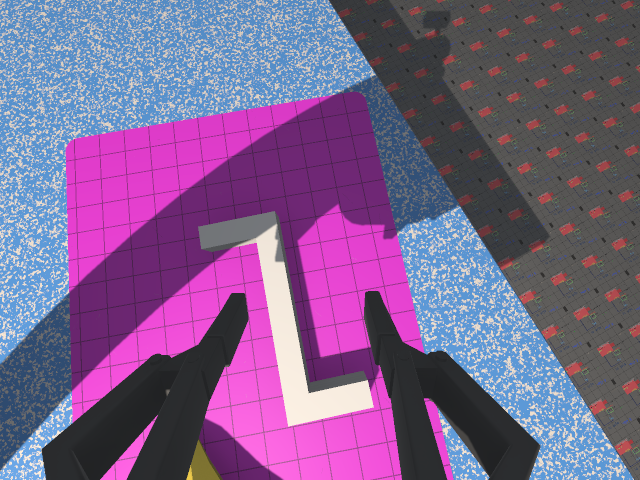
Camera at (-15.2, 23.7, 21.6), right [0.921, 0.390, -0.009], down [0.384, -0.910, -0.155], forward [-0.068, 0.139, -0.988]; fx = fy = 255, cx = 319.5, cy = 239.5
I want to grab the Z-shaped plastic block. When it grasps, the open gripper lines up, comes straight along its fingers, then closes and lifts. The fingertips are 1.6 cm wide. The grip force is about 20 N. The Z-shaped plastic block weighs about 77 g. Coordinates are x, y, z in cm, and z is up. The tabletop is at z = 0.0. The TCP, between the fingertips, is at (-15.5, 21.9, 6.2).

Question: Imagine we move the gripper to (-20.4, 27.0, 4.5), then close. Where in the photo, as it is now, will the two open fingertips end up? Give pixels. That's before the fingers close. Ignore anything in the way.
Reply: (220, 206) and (320, 205)

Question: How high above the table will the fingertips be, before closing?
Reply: 4.5 cm

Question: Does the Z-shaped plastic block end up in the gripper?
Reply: No.
